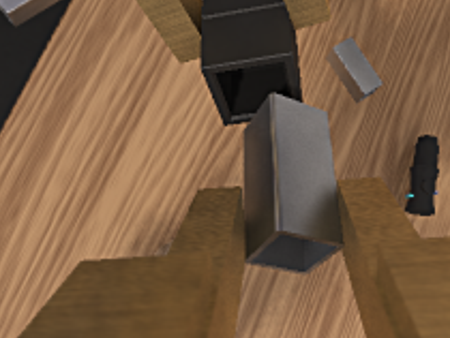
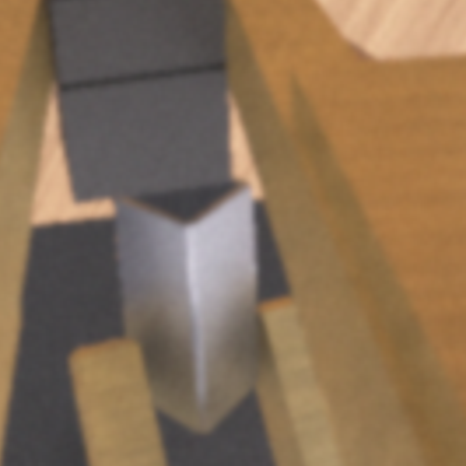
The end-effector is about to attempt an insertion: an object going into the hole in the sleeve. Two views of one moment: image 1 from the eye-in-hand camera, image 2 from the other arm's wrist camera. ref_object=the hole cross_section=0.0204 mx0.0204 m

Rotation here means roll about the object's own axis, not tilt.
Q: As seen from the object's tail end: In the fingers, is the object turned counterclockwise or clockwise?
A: Clockwise
